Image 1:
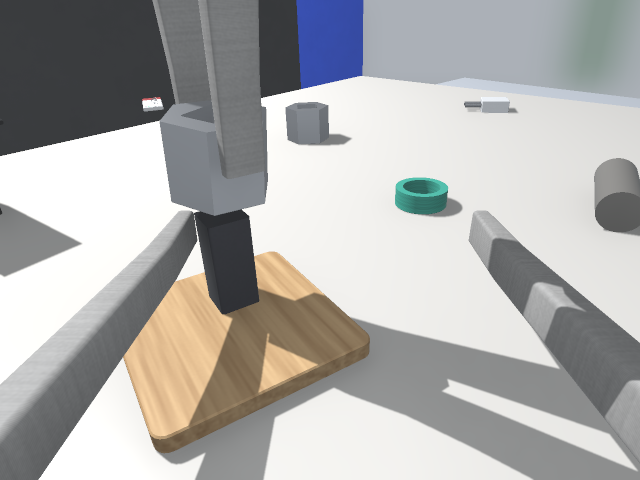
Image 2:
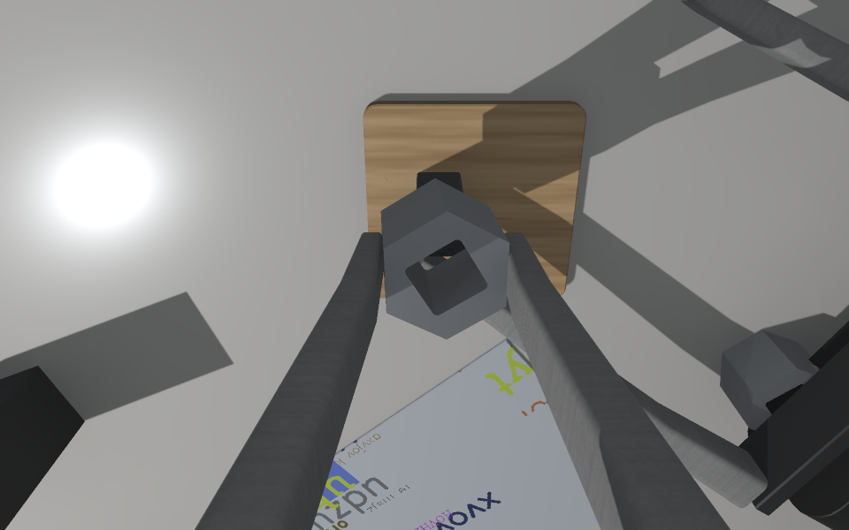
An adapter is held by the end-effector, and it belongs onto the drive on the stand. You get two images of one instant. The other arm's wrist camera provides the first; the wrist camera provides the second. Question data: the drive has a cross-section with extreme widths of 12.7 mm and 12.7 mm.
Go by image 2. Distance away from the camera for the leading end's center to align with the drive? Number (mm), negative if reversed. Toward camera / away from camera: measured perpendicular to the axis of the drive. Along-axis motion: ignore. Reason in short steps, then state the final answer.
Image 2: leading end at [435, 237], drive at [441, 233]
Image 1: leading end at [222, 191], drive at [221, 214]
Let g be the gap along the axis, d the offset away from image 2's camera, and s the offset to the right in image 2
s ≈ -1.4 mm
In image 2 it looks 0.8 mm out along the axis: 0.4 g + 0.92 d + 0.01 s = 0.8
In image 1 it looks 6.6 mm out along the axis: 0.91 g - 0.15 d - 0.39 s = 6.6
Solving: g = 6.3 mm, d = -1.9 mm
Final answer: 1.9
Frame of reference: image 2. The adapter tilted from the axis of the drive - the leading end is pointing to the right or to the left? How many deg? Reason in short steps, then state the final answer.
Leading end at [435, 237]
20 mm back along its center line: [445, 273]
If it were straight, that would be at [436, 276]
The difference has a component of 8.7 px to the right
At about 4.78 px/mm, that's 8.7 / 4.78 = 1.8 mm
Its rear end leans asin(1.8 / 20) = 5° that way, so its leading end points to the left
Final answer: 5 degrees left
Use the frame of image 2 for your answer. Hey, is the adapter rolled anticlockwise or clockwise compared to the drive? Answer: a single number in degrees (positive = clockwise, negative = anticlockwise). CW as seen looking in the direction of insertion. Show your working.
Across its leading end, its midline runs from [386, 265] to [485, 207]
Matched to the drive, that would run from [377, 239] to [492, 235]
So it's rolled about 31° anticlockwise
Final answer: -31
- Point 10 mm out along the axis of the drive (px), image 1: [216, 182]
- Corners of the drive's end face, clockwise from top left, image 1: [193, 212], [233, 202], [250, 217], [207, 228]
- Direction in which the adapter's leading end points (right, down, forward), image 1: [-0.04, 0.85, 0.53]
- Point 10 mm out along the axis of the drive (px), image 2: [442, 250]
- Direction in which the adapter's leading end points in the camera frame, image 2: [-0.09, -0.43, 0.90]
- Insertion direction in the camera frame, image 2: [0.00, -0.46, 0.89]
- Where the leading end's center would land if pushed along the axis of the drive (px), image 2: [434, 226]
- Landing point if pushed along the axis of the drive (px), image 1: [225, 211]
